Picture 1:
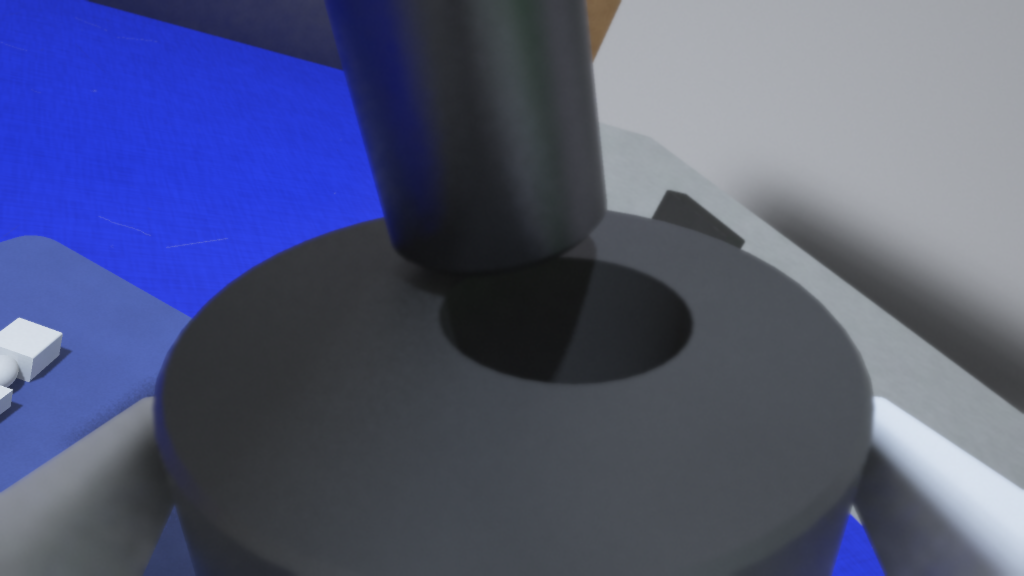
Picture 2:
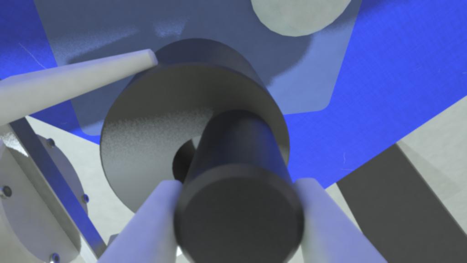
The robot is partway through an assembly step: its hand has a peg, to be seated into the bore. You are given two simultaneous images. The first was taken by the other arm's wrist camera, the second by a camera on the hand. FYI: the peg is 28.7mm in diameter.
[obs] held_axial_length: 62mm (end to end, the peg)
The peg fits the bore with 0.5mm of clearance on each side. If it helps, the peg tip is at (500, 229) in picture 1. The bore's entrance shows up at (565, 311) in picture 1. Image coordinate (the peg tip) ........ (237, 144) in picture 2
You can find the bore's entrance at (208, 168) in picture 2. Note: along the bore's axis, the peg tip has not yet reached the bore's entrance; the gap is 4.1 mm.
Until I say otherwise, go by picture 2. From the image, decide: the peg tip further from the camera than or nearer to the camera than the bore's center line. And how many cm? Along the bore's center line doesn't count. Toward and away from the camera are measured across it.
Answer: 1.09 cm nearer

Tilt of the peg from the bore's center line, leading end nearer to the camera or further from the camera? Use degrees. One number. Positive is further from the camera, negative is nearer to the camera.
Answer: 8

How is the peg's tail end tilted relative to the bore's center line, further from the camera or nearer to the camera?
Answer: nearer

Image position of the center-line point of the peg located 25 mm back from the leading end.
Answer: (238, 167)

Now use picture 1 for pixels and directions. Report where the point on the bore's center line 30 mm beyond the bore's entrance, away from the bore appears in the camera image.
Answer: (575, 47)

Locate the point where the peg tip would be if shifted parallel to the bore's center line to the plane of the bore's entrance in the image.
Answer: (500, 257)

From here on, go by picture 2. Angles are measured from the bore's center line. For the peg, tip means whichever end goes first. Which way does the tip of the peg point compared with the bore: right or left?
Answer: Right

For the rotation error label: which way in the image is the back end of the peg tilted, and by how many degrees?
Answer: Left, 5°

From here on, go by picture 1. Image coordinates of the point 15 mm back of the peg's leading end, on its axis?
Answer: (479, 120)

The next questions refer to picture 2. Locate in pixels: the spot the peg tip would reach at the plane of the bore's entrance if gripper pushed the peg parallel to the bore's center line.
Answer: (236, 140)
